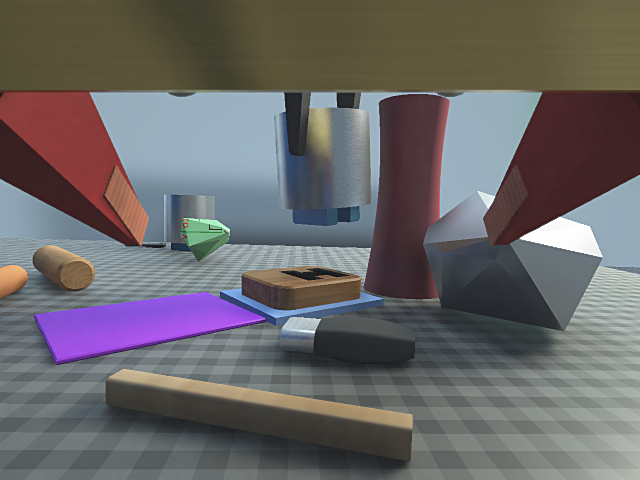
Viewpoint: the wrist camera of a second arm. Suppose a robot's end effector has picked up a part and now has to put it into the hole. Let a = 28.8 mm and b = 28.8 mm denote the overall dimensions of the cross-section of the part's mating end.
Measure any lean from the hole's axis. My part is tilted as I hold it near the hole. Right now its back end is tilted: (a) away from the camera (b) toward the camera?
b
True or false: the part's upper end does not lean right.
true
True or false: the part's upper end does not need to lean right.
false
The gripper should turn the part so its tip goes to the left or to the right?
So the tip goes to the left.
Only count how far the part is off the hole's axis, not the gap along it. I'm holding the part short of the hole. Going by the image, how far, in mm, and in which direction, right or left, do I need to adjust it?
7 mm, left
